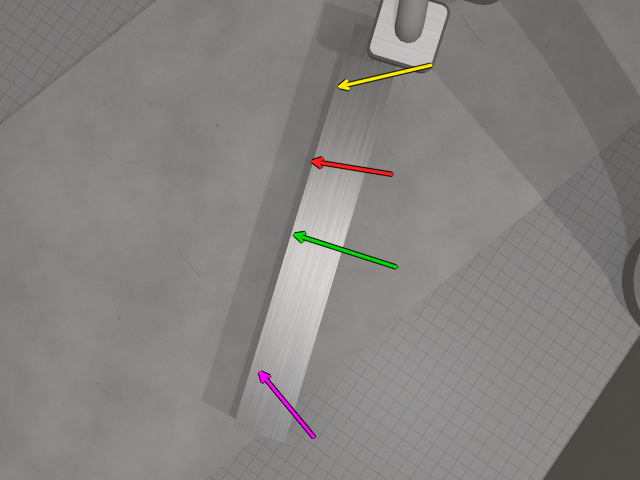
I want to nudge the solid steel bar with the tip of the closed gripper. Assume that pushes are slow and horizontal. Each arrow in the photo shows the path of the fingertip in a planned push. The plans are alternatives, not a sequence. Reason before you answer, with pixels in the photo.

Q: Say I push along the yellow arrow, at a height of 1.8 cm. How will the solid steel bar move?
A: Center of mass: (320, 231)
Path: (431, 65) to (339, 86)
Looking along the push, its line passes 9.0 cm right of the center of mass.
Pushing on the right turns it counterclockwise.
Answer: It slides, and turns counterclockwise by about 15° (seen from above).

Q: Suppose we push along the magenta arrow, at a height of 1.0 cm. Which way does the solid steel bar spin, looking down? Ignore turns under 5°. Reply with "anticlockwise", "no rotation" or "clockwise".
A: Center of mass: (320, 231)
Path: (313, 436) to (260, 372)
Looking along the push, its line passes 9.0 cm left of the center of mass.
Pushing on the left turns it clockwise.
Answer: clockwise
